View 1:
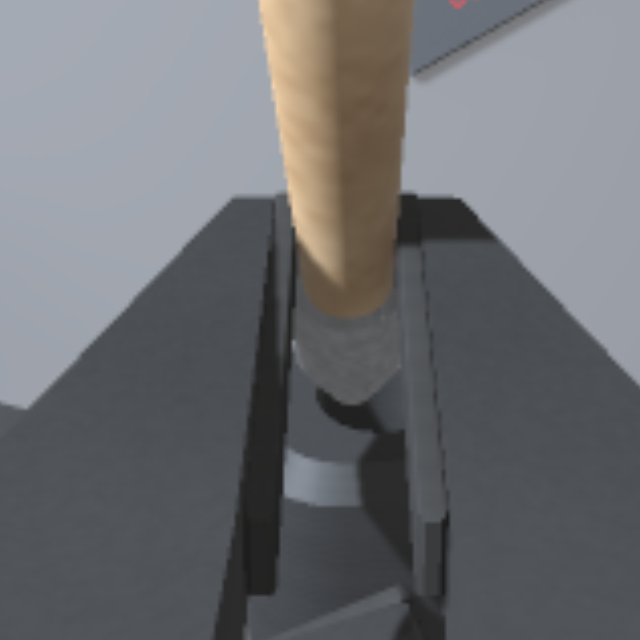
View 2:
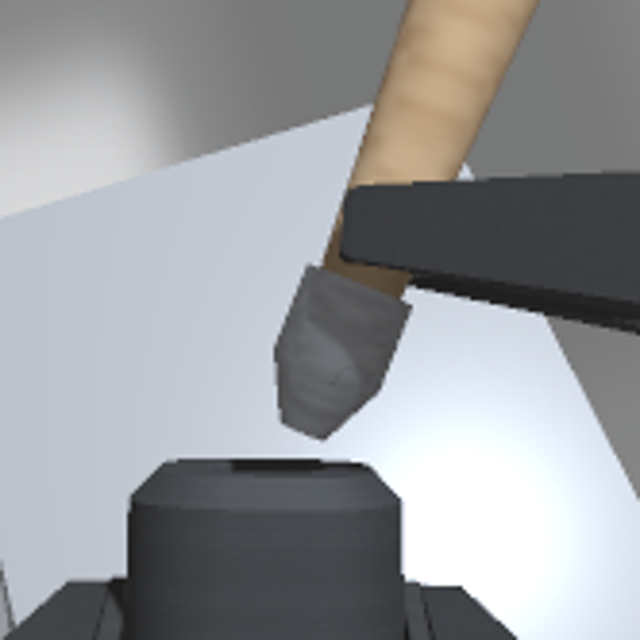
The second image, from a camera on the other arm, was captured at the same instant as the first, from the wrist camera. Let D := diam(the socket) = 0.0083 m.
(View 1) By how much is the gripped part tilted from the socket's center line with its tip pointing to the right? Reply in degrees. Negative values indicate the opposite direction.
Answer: 1
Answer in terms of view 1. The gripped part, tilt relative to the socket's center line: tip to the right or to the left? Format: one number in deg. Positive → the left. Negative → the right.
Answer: -1
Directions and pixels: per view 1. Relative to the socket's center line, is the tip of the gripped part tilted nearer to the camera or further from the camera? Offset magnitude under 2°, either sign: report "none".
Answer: further
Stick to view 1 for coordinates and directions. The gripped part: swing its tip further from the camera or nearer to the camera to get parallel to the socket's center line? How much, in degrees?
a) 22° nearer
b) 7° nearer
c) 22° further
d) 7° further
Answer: a
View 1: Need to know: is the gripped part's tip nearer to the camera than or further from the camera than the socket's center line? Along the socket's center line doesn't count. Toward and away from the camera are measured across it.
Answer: nearer
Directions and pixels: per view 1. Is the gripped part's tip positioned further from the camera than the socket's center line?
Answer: no
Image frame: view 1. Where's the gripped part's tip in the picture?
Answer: x=352, y=382
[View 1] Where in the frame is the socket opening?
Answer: x=377, y=392
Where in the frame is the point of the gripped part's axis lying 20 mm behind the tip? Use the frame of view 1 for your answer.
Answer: x=344, y=180
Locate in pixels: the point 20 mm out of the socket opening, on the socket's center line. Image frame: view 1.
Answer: x=379, y=133
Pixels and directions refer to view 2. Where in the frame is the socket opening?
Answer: x=264, y=466
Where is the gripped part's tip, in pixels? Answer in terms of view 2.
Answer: x=302, y=431
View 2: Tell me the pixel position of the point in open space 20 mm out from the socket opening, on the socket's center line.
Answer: x=267, y=185
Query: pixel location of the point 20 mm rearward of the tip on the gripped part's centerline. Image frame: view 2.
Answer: x=408, y=162
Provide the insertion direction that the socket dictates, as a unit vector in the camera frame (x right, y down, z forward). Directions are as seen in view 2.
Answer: [-0.01, 0.99, -0.16]
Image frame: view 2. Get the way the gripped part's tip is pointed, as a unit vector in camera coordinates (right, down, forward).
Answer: [-0.37, 0.92, -0.08]
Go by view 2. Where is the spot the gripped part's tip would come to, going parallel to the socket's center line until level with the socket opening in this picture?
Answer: x=302, y=469
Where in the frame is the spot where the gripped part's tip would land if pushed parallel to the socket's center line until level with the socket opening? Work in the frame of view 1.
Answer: x=351, y=416
